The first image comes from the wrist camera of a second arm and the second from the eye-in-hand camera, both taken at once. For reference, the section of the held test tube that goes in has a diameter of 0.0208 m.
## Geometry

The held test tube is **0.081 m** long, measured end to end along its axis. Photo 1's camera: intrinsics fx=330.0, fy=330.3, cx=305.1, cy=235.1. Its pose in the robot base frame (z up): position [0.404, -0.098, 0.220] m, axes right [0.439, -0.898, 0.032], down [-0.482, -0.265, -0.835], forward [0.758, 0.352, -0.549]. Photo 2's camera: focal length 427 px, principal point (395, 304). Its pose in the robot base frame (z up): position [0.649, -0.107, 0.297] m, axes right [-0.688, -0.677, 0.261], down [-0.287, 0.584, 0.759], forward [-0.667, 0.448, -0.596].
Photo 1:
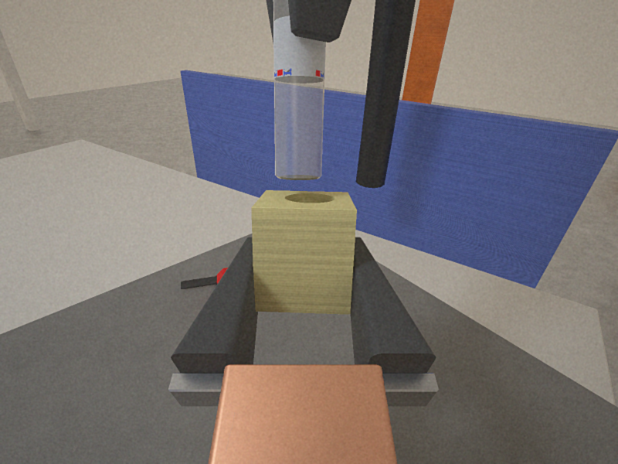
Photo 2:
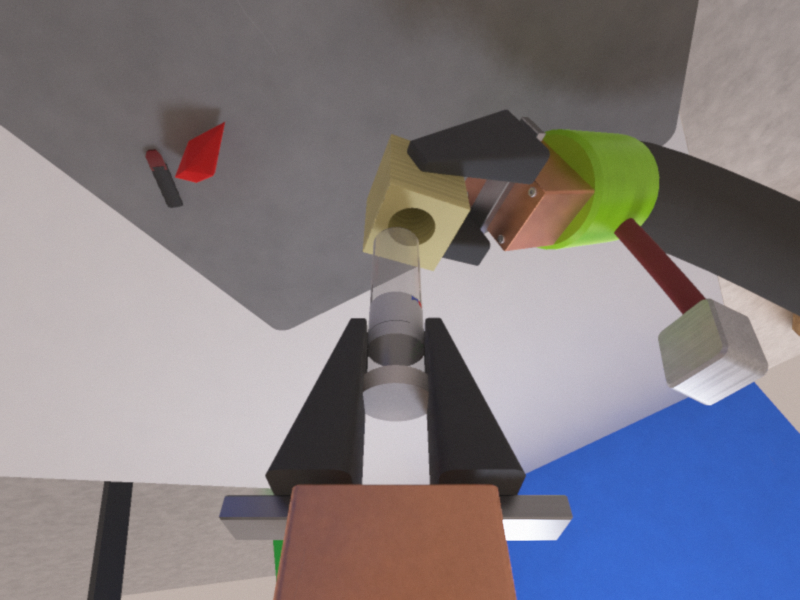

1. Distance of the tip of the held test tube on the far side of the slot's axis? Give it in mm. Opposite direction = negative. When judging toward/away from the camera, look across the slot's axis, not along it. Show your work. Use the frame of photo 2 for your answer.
Photo 2: tip at (396, 244), slot at (411, 227)
Photo 1: tip at (298, 177), slot at (309, 197)
Let g be the gap along the axis, d the offset away from photo 2's camera, and s the offset to the right in photo 2
s ≈ -7.2 mm
In photo 2 it looks 7.1 mm out along the axis: 0.61 g + 0.79 d + 0.02 s = 7.1
In photo 1 it looks 9.0 mm out along the axis: 0.98 g - 0.07 d - 0.18 s = 9.0
Solving: g = 8.1 mm, d = 2.9 mm
=> +2.9

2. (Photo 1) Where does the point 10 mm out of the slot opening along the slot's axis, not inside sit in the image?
(310, 174)

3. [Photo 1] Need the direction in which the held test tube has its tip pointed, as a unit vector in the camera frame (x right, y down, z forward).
[-0.02, 0.95, 0.30]

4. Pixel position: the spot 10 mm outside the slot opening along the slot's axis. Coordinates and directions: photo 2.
(412, 241)

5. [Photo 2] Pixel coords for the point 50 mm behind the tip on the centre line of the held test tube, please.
(396, 330)

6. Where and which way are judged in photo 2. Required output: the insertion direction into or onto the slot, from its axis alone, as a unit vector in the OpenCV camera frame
[0.00, -0.74, 0.67]

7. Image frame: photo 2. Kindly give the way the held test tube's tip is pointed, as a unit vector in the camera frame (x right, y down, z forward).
[0.00, -0.74, 0.67]

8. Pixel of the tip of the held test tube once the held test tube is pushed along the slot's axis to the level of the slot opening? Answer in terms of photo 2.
(396, 233)

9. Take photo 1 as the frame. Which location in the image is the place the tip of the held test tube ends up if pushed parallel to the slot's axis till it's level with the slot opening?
(298, 195)
